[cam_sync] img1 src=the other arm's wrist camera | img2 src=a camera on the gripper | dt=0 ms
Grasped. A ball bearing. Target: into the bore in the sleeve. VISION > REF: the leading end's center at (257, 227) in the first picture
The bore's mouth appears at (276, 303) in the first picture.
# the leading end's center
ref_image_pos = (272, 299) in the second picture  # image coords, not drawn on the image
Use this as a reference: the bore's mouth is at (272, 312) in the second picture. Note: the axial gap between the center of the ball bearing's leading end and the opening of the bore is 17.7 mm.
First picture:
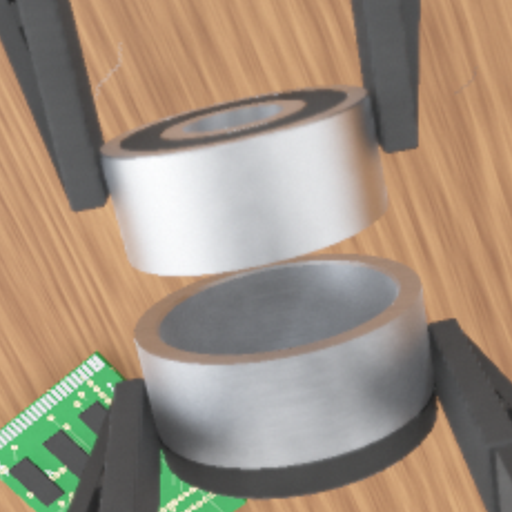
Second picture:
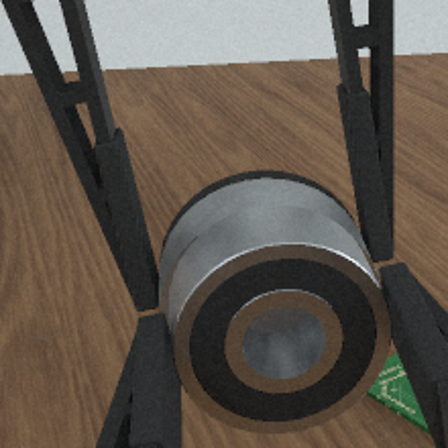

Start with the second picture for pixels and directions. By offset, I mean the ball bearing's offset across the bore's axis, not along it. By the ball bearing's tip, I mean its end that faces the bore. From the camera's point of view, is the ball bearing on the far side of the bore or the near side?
The near side
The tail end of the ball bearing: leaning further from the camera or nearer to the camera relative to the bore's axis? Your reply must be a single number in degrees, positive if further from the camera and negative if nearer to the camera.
1
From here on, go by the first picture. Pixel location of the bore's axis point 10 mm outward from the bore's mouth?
(266, 249)
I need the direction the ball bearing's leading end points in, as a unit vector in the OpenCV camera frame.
[0.20, 0.91, 0.35]
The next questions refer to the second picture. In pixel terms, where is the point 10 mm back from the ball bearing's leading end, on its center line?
(278, 323)
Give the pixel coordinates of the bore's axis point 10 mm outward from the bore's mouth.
(276, 334)
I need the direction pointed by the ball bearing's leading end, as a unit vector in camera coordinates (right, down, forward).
[-0.17, -0.42, 0.89]
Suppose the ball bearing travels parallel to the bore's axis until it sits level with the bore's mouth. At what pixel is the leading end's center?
(264, 261)
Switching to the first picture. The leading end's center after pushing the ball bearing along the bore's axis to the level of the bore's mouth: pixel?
(277, 329)
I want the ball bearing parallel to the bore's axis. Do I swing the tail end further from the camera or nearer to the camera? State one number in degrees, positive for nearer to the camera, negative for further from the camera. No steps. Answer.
1
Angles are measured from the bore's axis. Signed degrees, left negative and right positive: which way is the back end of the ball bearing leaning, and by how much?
-2°
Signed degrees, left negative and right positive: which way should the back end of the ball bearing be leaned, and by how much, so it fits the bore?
+2°
